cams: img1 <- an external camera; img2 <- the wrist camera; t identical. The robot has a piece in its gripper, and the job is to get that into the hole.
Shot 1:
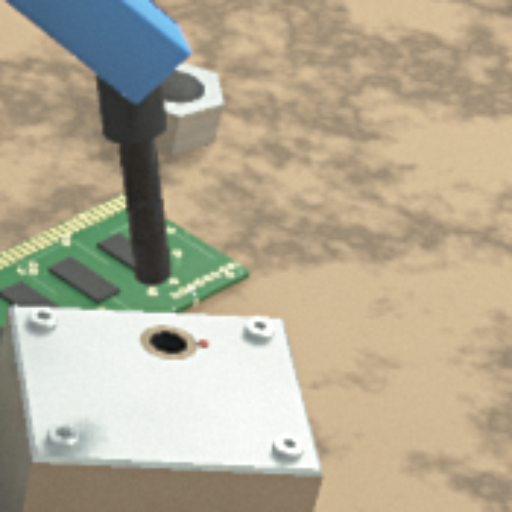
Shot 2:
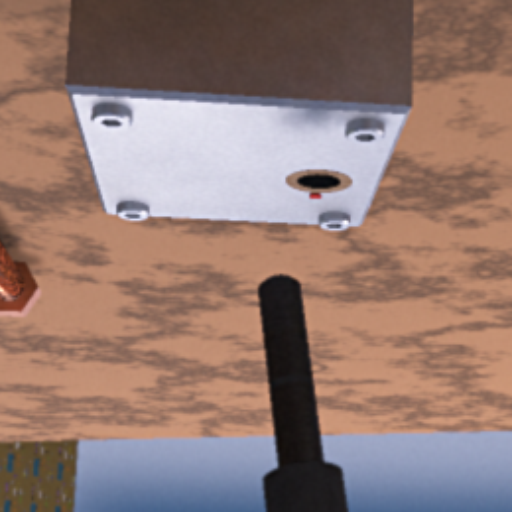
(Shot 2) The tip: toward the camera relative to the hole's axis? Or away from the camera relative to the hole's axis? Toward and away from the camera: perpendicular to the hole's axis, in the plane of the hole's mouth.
Toward
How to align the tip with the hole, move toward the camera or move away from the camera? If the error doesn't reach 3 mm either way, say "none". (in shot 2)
Away
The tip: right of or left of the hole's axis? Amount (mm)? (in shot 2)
Left, 5.6 mm
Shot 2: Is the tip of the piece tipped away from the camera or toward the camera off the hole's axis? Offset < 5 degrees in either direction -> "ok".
Away
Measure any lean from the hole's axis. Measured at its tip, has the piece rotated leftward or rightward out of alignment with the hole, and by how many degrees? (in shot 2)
Leftward, 8°
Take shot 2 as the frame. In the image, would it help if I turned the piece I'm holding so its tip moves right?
Yes
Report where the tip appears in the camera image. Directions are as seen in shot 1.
(154, 279)
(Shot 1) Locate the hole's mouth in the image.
(168, 342)
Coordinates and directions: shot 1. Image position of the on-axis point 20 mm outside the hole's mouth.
(189, 252)
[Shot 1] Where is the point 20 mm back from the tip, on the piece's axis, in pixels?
(141, 179)
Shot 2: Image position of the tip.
(278, 282)
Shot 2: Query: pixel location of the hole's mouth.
(318, 181)
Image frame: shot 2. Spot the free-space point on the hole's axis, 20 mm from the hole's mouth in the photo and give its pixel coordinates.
(316, 307)
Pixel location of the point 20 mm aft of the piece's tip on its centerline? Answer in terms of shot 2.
(294, 407)
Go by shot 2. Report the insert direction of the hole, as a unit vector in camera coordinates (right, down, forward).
[0.02, -0.98, 0.19]
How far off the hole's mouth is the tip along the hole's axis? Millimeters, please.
18.1 mm
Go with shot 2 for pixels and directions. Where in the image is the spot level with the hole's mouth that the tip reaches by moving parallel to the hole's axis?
(282, 163)
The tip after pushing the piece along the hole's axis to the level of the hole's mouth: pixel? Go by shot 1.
(135, 361)
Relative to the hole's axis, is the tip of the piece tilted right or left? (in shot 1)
Right
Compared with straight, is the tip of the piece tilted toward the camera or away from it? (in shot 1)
The tip is tilted 3° toward the camera.
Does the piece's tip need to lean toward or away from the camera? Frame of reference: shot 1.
It needs to lean away from the camera.
